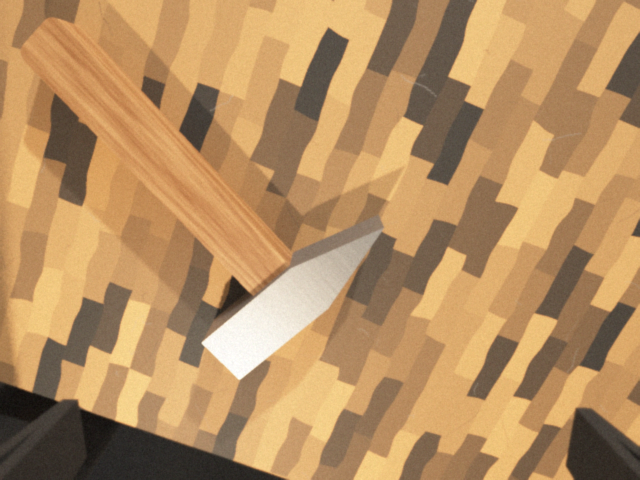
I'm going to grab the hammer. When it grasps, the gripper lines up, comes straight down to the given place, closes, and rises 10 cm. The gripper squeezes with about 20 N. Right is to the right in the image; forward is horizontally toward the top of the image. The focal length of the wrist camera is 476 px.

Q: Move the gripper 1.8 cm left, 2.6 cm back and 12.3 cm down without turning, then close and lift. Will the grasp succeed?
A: No.

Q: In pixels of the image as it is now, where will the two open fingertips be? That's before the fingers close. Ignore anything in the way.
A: [182, 304] and [393, 307]

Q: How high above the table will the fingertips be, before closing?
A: 3.5 cm

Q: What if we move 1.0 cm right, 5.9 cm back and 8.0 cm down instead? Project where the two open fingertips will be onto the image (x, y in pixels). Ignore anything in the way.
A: [226, 424] and [475, 429]

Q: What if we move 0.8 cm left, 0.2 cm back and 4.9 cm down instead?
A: [136, 328] and [462, 332]

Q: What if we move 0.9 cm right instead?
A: [126, 428] and [615, 437]
